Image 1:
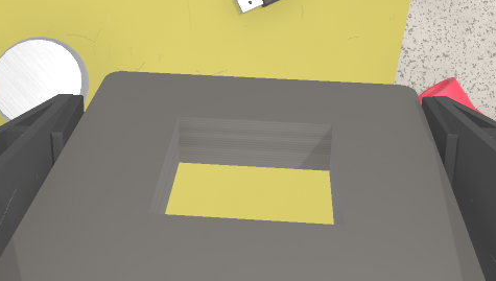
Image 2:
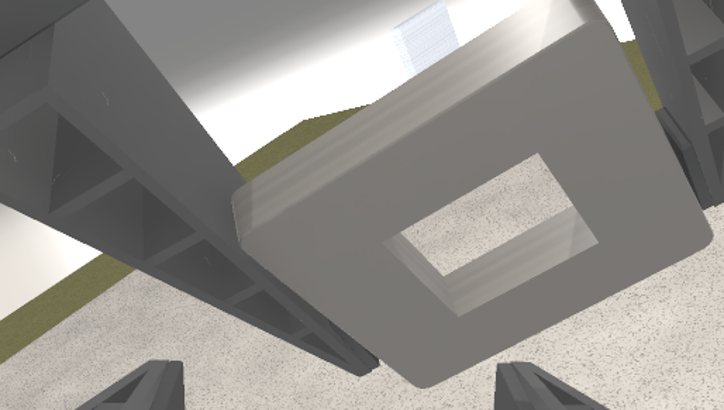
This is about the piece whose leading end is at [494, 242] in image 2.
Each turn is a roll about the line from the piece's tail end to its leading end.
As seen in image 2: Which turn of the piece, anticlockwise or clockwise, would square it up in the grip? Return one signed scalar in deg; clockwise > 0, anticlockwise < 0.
4.4
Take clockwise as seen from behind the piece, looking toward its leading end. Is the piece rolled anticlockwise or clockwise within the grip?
Clockwise
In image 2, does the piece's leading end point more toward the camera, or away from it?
Toward
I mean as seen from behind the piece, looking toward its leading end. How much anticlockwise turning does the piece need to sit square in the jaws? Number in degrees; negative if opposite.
4.4
